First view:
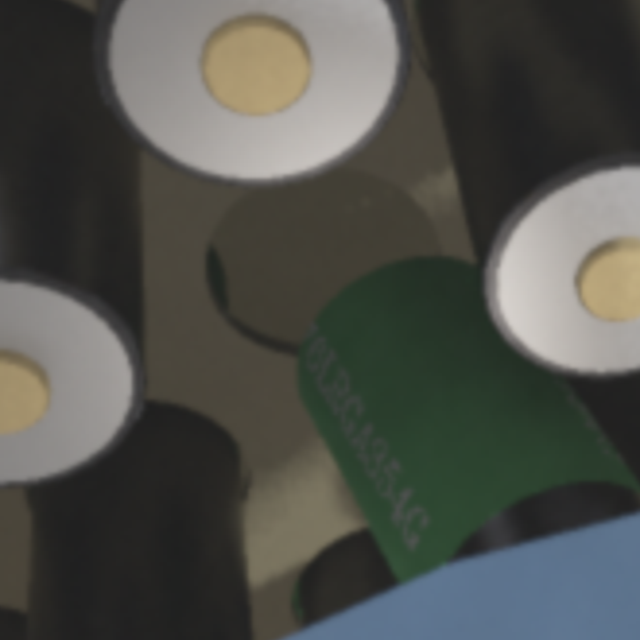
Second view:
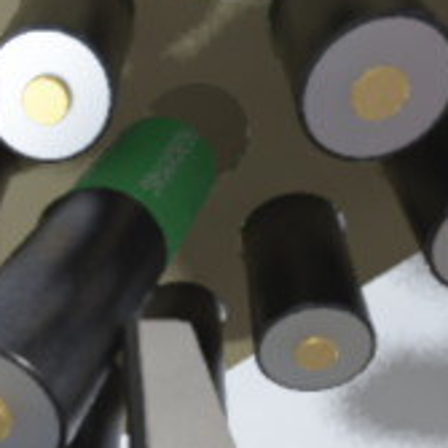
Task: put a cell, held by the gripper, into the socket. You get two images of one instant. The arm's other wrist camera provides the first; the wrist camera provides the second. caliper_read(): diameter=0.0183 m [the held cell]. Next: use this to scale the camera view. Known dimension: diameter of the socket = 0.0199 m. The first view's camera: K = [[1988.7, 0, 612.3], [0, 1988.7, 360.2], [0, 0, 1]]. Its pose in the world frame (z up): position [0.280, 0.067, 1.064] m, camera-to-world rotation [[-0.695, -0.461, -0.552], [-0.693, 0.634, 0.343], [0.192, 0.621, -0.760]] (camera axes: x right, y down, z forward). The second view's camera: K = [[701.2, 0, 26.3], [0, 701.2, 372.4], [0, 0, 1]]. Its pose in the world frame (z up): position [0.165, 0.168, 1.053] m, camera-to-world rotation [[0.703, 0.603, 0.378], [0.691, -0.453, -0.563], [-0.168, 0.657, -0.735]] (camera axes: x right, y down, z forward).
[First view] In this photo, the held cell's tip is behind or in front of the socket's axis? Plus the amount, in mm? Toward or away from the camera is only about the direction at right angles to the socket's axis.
0.2 mm in front
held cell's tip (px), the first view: x=403, y=347
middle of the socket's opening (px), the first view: x=324, y=266
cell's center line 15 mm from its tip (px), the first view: x=476, y=465
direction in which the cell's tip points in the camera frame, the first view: [-0.43, -0.59, 0.68]
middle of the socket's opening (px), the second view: x=191, y=139
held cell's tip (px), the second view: x=159, y=170
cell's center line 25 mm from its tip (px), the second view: x=111, y=237
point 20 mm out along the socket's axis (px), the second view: x=192, y=190
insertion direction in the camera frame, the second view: [0.17, -0.66, 0.74]
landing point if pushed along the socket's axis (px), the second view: x=161, y=139
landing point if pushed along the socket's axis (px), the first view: x=386, y=255
